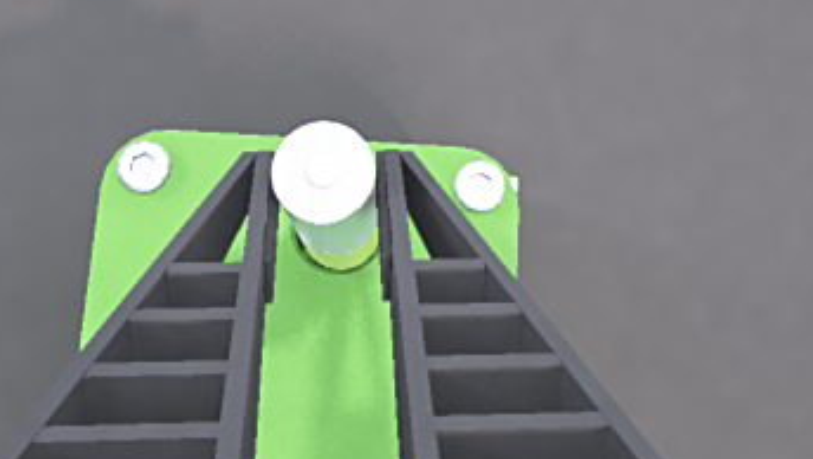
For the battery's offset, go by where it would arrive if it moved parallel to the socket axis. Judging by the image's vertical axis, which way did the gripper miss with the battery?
Down
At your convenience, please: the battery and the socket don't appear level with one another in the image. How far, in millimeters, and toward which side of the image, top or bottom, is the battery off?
Toward the bottom, 0.7 mm
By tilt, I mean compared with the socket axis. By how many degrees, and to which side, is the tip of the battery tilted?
2° to the right
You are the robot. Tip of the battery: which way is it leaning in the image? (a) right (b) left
a
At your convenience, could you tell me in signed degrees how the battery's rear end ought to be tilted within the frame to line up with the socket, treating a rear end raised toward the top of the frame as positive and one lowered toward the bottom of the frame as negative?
+3°
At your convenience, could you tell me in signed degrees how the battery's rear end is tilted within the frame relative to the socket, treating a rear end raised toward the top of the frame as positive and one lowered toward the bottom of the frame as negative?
-3°
